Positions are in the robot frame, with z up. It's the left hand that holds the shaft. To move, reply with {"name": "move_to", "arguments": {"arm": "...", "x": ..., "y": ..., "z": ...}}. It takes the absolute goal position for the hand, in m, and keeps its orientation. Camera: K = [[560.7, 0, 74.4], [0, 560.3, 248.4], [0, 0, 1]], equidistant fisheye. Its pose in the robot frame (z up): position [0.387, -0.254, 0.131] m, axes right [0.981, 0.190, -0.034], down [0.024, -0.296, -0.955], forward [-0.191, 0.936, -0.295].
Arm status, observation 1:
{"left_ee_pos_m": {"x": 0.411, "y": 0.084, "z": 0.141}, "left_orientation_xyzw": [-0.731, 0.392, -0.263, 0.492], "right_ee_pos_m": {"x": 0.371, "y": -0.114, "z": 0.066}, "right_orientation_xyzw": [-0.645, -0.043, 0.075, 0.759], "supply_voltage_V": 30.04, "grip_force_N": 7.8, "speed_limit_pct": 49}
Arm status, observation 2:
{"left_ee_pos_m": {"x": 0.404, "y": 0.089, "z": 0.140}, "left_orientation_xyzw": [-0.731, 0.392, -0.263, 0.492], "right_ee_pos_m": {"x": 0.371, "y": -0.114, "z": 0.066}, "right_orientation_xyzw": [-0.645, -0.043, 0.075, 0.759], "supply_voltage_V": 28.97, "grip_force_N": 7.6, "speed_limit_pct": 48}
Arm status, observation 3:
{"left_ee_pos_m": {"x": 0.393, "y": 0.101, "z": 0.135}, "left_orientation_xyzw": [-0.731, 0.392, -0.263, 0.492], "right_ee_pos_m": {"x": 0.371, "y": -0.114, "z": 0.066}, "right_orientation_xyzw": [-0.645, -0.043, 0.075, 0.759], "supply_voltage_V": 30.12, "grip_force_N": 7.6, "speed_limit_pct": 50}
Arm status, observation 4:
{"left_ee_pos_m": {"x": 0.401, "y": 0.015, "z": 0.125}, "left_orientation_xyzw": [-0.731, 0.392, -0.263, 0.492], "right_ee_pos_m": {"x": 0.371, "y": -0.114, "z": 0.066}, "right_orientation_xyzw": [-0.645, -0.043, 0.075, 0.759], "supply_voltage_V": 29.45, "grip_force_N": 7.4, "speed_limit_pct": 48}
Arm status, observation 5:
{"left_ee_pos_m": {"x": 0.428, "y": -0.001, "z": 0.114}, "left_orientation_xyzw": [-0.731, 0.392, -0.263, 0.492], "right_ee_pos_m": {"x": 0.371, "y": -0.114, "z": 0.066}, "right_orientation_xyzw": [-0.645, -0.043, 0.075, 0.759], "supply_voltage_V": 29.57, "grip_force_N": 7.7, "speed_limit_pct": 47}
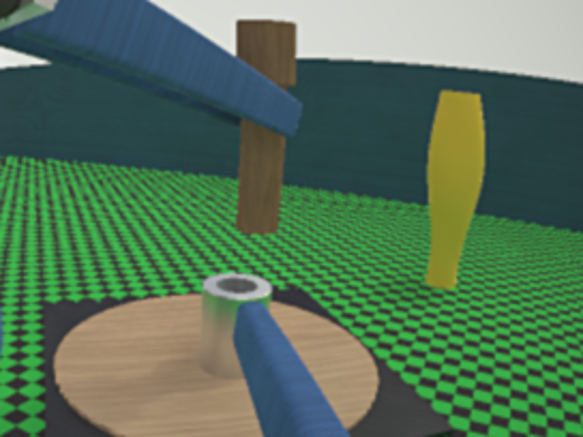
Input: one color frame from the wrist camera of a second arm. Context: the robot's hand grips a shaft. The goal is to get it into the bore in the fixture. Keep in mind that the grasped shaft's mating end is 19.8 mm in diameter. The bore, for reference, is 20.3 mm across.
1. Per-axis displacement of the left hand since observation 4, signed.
{"x": 0.027, "y": -0.016, "z": -0.011}

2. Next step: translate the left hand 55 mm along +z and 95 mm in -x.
{"name": "move_to", "arguments": {"arm": "left", "x": 0.333, "y": -0.001, "z": 0.169}}
